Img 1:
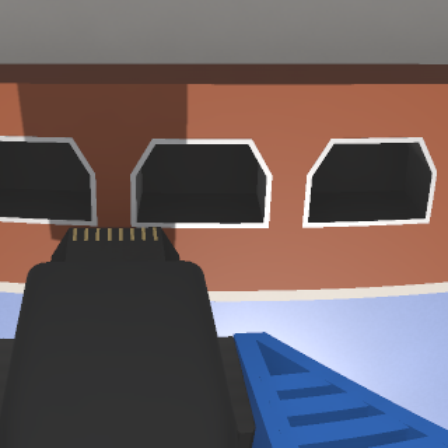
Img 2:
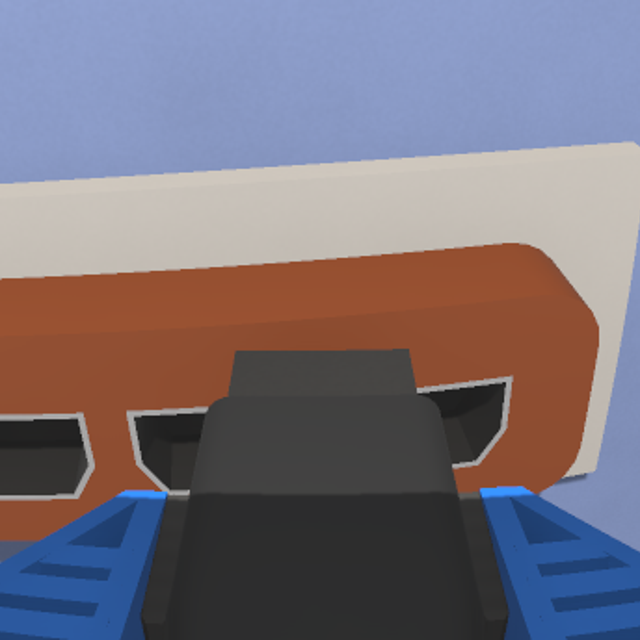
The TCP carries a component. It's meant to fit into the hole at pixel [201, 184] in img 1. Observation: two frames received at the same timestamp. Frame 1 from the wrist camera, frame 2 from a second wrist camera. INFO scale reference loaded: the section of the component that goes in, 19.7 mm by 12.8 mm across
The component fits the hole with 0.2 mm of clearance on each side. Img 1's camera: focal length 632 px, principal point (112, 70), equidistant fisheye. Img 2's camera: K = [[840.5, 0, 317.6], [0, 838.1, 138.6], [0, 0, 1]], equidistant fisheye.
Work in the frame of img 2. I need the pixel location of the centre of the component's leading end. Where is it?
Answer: (322, 395)
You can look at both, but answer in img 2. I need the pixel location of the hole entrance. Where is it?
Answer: (218, 451)
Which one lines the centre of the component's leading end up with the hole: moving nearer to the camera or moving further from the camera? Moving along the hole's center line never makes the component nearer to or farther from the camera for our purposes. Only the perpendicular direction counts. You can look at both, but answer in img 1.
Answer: nearer
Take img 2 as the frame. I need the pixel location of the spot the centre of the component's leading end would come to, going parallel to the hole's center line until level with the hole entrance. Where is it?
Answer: (317, 373)
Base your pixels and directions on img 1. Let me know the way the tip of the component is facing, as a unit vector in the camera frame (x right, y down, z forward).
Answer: [0.00, -0.28, 0.96]
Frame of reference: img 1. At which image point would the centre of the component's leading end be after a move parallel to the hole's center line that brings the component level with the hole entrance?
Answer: (118, 247)
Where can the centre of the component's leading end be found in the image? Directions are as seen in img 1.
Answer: (115, 261)
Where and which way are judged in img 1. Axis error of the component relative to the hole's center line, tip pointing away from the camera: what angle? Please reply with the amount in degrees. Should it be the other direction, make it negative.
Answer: -3
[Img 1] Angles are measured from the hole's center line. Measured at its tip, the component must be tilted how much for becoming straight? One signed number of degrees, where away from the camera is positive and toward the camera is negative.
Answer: +3°
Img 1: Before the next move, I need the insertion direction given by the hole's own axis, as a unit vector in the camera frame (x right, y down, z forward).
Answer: [0.12, -0.22, 0.97]
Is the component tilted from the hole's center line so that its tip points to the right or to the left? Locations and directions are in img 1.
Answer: left
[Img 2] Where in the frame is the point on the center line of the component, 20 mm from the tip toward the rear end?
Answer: (323, 507)
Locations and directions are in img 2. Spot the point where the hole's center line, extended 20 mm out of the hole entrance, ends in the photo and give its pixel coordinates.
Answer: (223, 566)
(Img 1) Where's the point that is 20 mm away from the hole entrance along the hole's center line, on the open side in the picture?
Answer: (203, 247)
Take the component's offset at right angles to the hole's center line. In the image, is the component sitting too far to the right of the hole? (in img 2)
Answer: Yes
